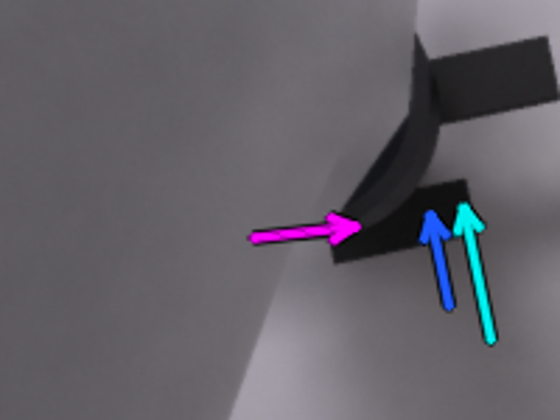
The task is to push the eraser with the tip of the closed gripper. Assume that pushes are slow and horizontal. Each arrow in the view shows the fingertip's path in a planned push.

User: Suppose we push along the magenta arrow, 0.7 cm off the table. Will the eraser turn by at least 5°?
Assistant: No.

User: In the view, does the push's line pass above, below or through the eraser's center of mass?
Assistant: Through it

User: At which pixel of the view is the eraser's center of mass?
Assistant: [401, 221]

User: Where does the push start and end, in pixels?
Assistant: From [254, 237] to [354, 226]
